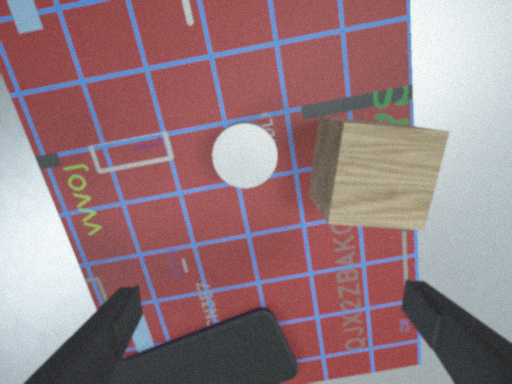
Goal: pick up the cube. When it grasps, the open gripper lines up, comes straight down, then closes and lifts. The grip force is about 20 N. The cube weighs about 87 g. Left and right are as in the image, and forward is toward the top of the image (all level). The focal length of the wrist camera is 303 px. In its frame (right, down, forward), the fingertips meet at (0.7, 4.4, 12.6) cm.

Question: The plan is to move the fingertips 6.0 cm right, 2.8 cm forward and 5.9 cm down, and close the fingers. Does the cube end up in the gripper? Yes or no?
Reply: Yes
